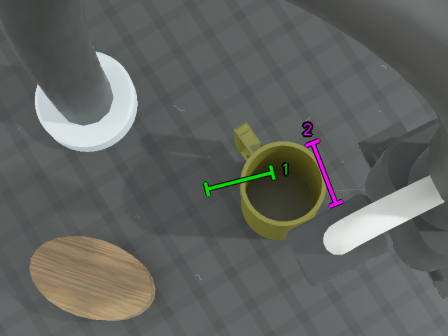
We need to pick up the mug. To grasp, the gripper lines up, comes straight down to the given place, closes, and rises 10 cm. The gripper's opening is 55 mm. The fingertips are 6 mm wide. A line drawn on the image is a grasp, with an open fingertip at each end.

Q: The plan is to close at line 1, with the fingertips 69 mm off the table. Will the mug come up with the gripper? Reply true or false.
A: true
